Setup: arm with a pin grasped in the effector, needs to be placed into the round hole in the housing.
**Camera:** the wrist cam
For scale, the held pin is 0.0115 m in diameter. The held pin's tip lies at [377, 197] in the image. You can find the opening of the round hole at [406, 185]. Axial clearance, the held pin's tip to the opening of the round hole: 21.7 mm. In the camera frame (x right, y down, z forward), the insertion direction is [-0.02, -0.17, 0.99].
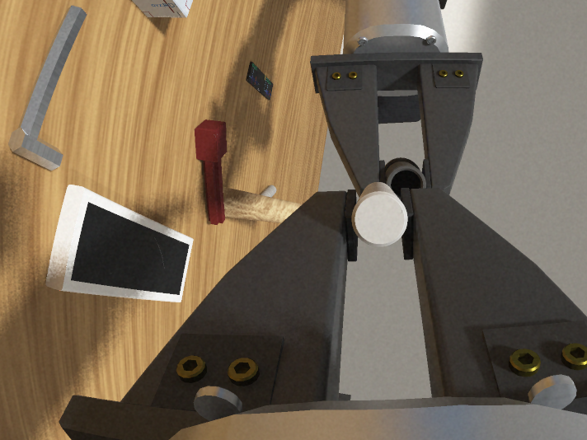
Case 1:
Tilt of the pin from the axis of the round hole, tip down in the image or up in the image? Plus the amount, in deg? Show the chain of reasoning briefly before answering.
Tip at [377, 197]
50 mm back along its center line: [378, 210]
If it were straight, that would be at [378, 223]
The difference has a component of 13.1 px up in the image
At about 3.95 px/mm, that's 13.1 / 3.95 = 3.3 mm
Its back end leans asin(3.3 / 50) = 4° that way, so its tip points down in the image
Final answer: Down, 4°

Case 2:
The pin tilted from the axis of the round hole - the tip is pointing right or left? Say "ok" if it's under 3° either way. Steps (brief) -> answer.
Tip at [377, 197]
50 mm back along its center line: [378, 210]
If it were straight, that would be at [378, 223]
The difference has a component of 0.7 px right
At about 4.02 px/mm, that's 0.7 / 4.02 = 0.2 mm
Its back end leans asin(0.2 / 50) = 0° that way
Final answer: ok

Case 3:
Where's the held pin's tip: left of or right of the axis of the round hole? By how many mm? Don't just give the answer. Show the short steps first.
Tip at [377, 197], round hole at [406, 185]
Gap along the axis ≈ 21.7 mm
Pushed straight in, it lands at [377, 190]
Its miss has a component of 28.5 px left
Scale that way ≈ 2.45 px/mm
Offset = 28.5 / 2.45 = 11.6 mm
Final answer: Left, 11.6 mm

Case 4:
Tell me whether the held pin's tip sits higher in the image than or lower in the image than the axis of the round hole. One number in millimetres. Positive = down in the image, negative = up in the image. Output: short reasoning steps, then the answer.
Tip at [377, 197], round hole at [406, 185]
Gap along the axis ≈ 21.7 mm
Pushed straight in, it lands at [377, 190]
Its miss has a component of 5.5 px down in the image
Scale that way ≈ 2.44 px/mm
Offset = 5.5 / 2.44 = 2.3 mm
Final answer: 2.3

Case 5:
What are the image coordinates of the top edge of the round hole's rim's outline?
[406, 170]

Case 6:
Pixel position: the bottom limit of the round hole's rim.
[406, 200]

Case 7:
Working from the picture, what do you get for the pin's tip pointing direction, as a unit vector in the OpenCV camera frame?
[-0.02, -0.10, 0.99]

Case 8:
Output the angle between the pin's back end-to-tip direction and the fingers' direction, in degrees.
23°

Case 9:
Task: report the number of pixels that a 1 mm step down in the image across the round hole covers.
2.4

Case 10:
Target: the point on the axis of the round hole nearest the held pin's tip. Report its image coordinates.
[410, 191]
